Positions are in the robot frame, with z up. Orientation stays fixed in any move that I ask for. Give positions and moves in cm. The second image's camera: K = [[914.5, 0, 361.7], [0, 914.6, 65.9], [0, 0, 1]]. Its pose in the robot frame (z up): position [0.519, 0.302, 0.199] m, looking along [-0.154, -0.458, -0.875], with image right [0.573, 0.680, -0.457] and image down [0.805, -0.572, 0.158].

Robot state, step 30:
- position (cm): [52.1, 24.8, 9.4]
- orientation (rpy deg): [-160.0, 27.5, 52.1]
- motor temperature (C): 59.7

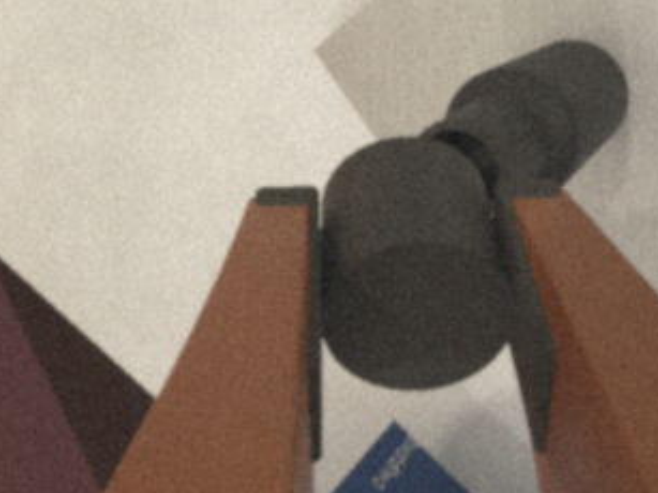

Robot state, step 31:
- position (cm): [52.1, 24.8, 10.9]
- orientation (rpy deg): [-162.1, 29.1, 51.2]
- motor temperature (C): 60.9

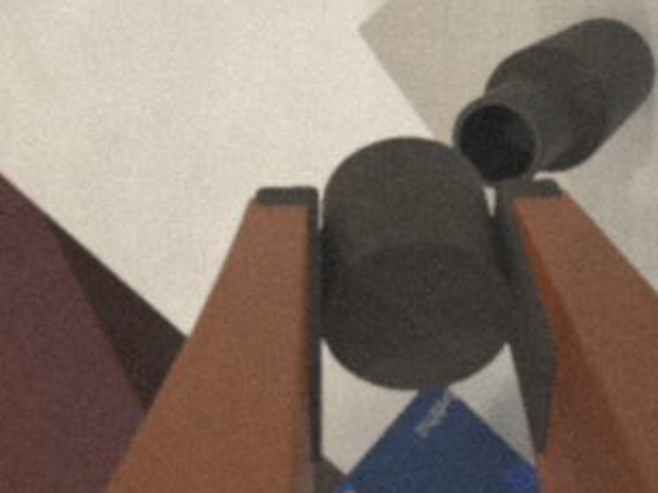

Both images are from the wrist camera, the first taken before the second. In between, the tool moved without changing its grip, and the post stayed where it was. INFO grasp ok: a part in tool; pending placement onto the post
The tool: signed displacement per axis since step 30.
[0.0, 0.0, 1.5]

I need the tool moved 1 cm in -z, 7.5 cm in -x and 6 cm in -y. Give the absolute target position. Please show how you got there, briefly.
Now at [52.1, 24.8, 10.9]
Move by [-7.5, -6.0, -1.0]
x: 52.1 - 7.5 = 44.6
y: 24.8 - 6.0 = 18.8
z: 10.9 - 1.0 = 9.9
Answer: [44.6, 18.8, 9.9]
